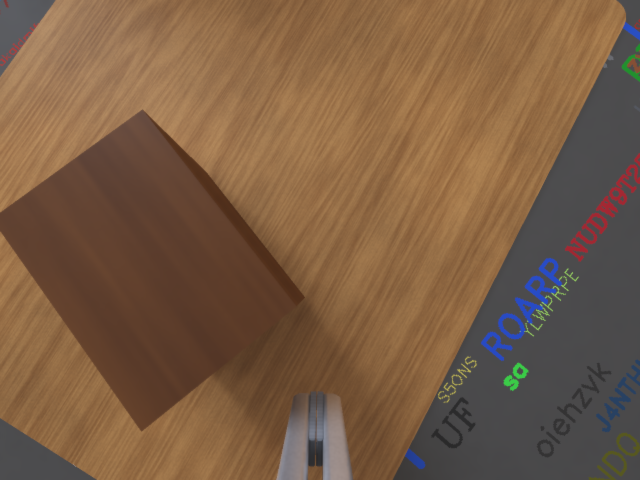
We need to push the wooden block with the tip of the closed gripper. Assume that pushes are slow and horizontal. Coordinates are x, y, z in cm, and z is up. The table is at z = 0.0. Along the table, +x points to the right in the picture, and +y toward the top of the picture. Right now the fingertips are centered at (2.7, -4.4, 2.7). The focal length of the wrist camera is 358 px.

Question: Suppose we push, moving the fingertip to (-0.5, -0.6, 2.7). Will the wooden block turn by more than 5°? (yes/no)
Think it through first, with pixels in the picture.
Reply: The push goes from (316, 403) to (215, 278).
In the picture, it goes mostly up.
The center of mass is at (182, 266).
The push's line passes right of the center of mass.
Pushing up, right of the center of mass, turns it counterclockwise.
Answer: yes
